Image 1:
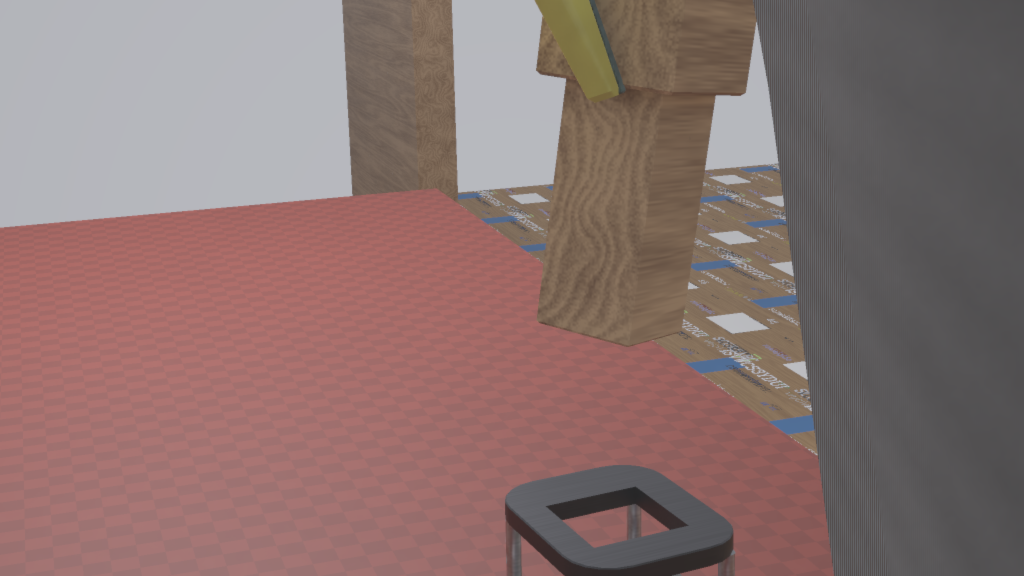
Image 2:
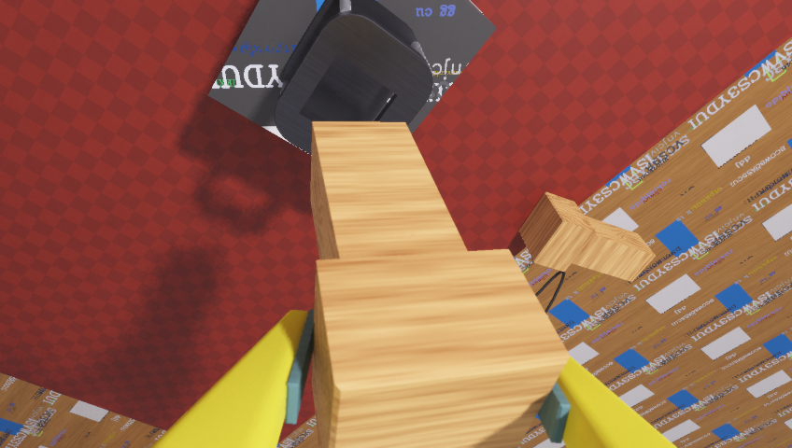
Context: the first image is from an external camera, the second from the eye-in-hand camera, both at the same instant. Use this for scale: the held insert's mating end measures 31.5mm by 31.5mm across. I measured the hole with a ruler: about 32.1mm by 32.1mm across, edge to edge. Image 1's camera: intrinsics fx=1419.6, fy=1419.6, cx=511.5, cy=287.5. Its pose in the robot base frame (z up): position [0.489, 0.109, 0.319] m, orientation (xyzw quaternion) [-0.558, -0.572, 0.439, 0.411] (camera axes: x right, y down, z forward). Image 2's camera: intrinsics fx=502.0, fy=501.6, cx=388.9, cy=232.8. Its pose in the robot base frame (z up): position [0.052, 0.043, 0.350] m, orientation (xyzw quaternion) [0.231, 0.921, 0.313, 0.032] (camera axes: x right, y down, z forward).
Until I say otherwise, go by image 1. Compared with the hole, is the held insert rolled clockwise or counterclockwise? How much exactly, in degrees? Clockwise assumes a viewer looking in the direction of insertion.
30° counterclockwise
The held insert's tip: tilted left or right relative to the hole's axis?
Left
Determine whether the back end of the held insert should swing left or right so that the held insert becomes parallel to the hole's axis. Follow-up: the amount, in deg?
7° left
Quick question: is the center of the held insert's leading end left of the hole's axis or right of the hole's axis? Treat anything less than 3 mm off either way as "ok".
ok
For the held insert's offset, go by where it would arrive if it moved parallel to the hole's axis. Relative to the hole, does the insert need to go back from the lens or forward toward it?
Forward toward the lens, 2.7 mm.
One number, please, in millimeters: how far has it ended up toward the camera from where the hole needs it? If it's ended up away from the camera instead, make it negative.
-2.7 mm
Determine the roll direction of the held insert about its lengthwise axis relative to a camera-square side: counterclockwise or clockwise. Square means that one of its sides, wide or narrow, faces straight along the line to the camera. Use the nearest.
Clockwise
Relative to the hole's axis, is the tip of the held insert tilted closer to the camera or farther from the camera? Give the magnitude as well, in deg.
5° closer
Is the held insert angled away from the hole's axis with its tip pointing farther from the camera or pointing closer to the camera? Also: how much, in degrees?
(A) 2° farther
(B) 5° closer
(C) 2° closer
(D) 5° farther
B
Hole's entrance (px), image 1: [615, 515]
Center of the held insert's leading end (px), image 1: [609, 328]
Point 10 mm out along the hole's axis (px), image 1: [615, 485]
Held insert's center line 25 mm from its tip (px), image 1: [620, 245]
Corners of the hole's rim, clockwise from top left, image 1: [545, 506], [635, 486], [688, 525], [594, 547]
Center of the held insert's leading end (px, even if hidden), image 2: [355, 161]
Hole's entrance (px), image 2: [348, 104]
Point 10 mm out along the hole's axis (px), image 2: [348, 113]
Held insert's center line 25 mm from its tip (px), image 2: [368, 203]
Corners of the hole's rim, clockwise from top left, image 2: [337, 54], [397, 95], [357, 149], [298, 113]
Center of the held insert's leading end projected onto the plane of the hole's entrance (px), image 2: [351, 98]
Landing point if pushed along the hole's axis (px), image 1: [609, 511]
